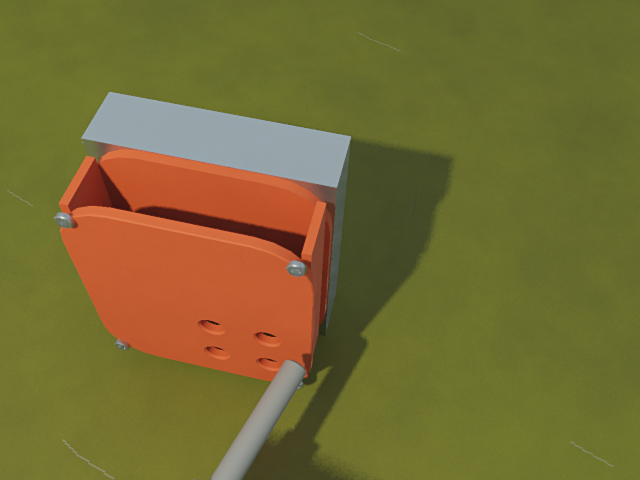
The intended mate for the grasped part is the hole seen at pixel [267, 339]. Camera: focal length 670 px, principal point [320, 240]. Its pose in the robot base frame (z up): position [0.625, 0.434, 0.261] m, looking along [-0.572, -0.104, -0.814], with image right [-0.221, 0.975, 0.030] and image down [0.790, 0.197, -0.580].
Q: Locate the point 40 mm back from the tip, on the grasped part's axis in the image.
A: [233, 467]
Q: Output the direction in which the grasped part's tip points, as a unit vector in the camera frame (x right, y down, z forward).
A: [0.48, -0.71, 0.51]
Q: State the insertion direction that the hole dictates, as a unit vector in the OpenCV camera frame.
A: [0.22, -0.79, 0.57]
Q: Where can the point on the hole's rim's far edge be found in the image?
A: [266, 344]
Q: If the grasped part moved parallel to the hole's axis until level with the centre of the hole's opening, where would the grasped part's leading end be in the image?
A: [302, 342]
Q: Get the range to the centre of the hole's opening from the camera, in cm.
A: 24.7 cm
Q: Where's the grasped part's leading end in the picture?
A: [296, 365]
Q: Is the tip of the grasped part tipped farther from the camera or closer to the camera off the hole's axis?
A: closer
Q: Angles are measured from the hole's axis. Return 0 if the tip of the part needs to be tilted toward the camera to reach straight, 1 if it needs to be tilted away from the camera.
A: 1
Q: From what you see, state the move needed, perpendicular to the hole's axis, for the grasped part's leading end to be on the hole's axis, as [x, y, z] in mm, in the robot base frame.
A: [0.0, -13.2, -3.7]
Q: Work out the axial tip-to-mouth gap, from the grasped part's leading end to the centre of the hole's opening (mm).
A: 9 mm
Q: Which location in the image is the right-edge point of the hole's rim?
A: [279, 343]
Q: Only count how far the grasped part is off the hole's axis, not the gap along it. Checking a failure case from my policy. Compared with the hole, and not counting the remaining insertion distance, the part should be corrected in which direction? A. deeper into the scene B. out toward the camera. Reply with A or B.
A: A
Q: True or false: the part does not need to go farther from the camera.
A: False
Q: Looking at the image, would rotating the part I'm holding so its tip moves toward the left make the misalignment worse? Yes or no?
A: No
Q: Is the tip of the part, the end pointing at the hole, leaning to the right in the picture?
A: Yes
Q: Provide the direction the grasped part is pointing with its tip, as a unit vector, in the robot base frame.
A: [-0.96, 0.28, 0.02]
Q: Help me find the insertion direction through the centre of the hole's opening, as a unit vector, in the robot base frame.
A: [-1.00, 0.00, 0.00]
